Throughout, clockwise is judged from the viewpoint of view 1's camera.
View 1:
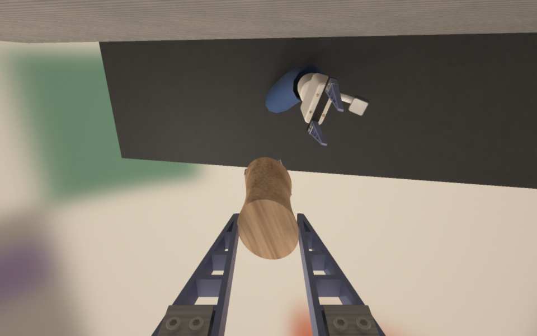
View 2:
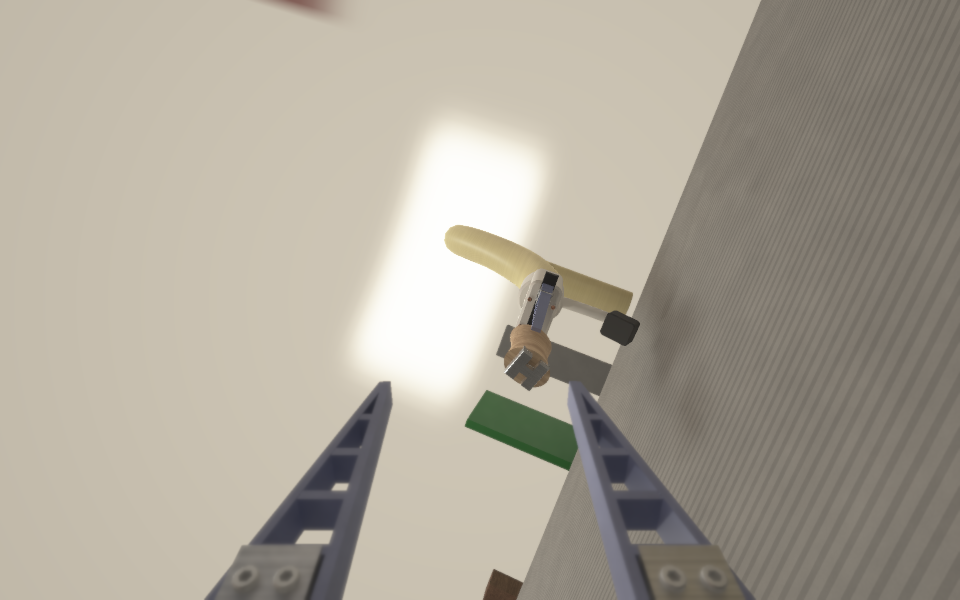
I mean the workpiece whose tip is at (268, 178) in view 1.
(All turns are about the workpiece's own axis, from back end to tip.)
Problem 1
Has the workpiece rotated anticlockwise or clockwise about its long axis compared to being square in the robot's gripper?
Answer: anticlockwise

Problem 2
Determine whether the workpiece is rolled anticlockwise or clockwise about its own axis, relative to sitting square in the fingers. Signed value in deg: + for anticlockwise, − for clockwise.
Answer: +19.0
